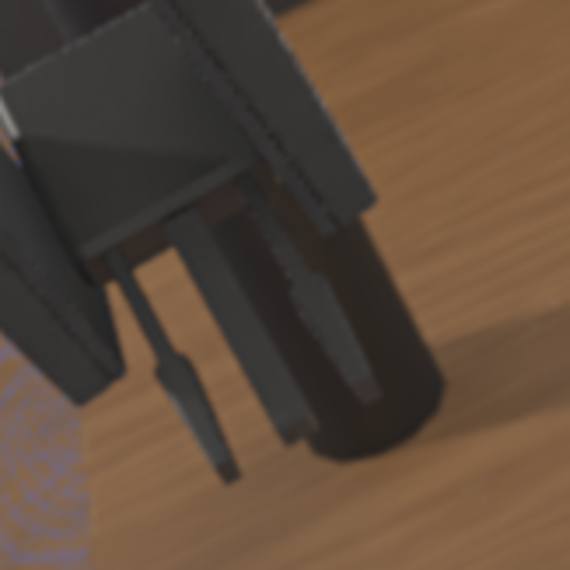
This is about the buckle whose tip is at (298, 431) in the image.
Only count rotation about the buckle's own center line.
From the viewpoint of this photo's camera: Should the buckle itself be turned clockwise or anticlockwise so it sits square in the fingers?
anticlockwise

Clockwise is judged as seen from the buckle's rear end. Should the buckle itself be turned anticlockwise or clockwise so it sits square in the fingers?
clockwise

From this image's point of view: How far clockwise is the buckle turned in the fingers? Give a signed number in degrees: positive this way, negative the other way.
9

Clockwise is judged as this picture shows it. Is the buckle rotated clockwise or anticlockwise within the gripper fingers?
clockwise
